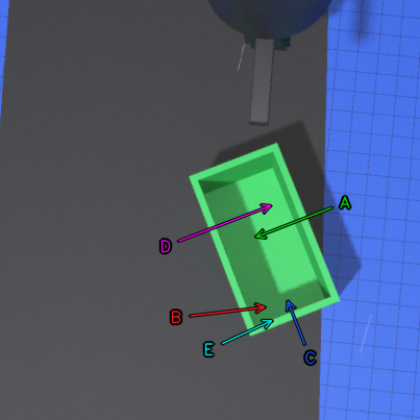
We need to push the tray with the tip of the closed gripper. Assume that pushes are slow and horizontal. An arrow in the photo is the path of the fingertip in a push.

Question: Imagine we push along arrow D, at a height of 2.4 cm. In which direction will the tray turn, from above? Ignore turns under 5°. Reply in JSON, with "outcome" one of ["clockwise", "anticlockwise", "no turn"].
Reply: {"outcome": "clockwise"}

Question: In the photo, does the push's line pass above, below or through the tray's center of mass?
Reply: Above it

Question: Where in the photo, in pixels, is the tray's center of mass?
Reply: (264, 243)

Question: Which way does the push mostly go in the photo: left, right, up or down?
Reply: right

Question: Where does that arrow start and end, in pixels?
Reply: From (178, 241) to (270, 205)
